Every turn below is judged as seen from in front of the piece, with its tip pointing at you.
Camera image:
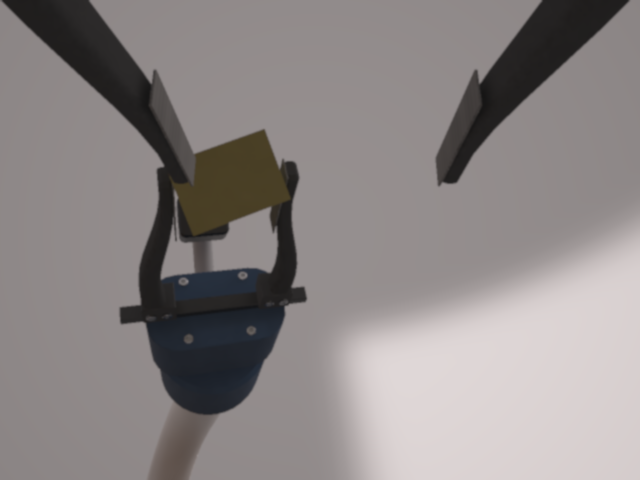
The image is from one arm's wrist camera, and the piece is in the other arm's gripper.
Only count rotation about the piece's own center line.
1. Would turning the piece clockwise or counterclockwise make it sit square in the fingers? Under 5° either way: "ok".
clockwise
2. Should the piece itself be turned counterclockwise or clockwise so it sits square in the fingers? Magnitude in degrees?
17° clockwise
